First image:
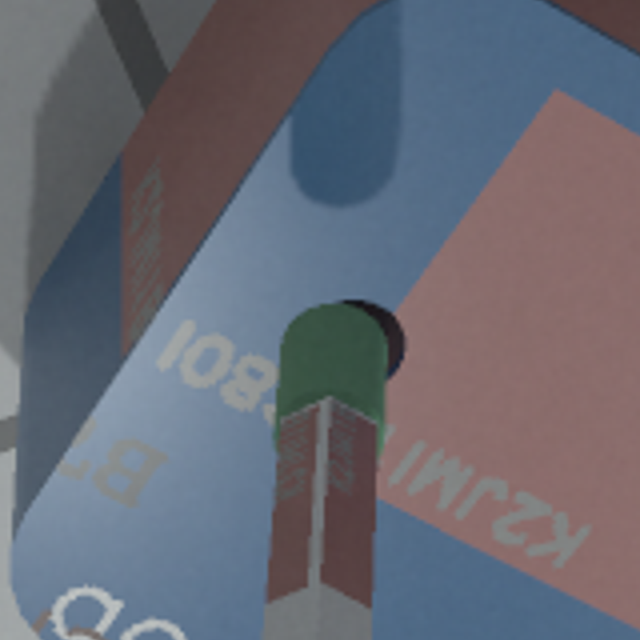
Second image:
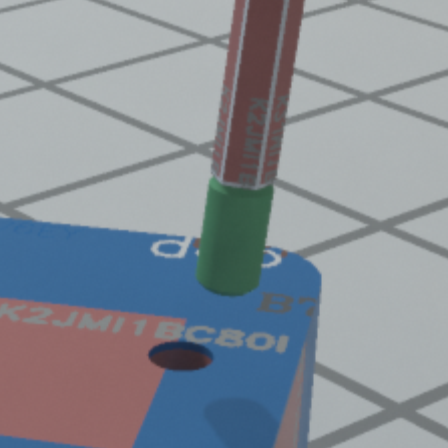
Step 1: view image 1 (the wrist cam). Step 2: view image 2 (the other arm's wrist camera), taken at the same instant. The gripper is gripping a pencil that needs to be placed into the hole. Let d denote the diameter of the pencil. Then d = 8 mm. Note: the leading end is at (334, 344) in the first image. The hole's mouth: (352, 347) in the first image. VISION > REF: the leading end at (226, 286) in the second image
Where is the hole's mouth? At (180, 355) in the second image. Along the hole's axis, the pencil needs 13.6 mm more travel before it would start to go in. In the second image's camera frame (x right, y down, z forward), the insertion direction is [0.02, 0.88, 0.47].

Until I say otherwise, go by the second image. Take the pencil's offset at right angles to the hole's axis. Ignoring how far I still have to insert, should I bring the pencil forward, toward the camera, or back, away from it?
I should bring it back.

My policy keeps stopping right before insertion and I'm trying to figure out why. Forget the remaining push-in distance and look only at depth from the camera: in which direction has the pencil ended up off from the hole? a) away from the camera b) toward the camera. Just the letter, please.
b
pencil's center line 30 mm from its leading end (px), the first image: (321, 562)
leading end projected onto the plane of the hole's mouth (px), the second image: (220, 381)
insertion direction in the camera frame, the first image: [0.01, -0.63, 0.78]
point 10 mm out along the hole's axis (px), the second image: (184, 287)
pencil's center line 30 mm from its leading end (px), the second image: (261, 56)
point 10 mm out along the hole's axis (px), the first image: (359, 412)
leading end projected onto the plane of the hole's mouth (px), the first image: (325, 257)

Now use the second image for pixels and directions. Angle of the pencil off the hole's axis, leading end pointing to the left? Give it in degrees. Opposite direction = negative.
5

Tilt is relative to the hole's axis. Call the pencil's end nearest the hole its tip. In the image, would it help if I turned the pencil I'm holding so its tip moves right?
Yes

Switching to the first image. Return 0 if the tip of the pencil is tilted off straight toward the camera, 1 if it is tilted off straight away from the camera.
1

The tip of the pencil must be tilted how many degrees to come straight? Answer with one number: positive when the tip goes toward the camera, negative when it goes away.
+2°

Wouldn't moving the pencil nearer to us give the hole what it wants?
No
